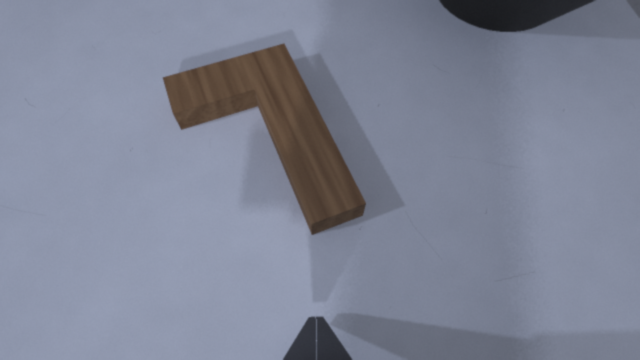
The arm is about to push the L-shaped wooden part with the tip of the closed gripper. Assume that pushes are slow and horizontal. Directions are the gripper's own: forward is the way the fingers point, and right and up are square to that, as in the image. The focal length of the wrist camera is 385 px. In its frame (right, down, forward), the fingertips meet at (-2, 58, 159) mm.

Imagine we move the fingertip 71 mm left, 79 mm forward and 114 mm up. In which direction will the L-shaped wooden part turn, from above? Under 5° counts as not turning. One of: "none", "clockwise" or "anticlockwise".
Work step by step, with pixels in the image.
The push goes from (316, 320) to (187, 73).
In the image, it goes mostly up.
The center of mass is at (271, 118).
The push's line passes left of the center of mass.
Pushing up, left of the center of mass, turns it clockwise.
Answer: clockwise
